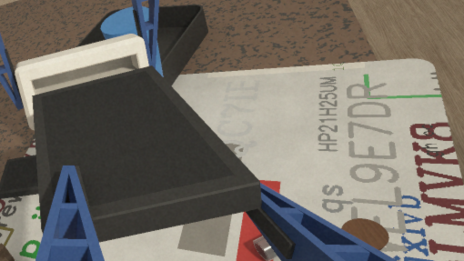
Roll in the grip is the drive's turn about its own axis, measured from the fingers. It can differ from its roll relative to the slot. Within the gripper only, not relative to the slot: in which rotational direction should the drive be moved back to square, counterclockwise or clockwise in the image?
Clockwise
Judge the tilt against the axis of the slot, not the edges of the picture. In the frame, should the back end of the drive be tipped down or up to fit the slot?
up
